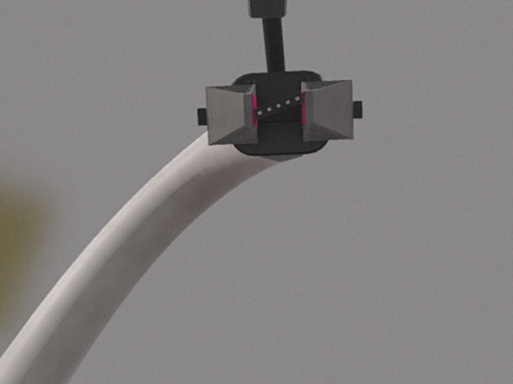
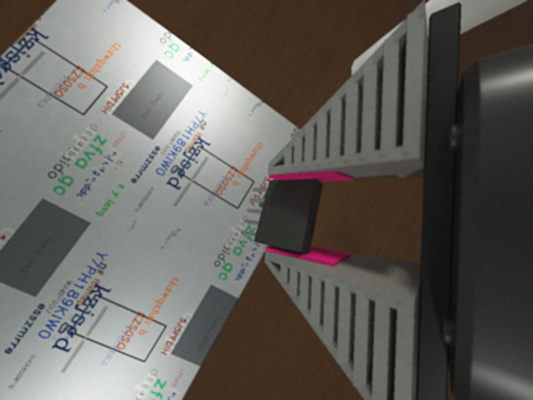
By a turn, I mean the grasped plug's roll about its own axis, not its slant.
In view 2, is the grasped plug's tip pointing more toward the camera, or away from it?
Away
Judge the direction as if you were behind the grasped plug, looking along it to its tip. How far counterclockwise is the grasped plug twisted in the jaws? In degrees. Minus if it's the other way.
-18
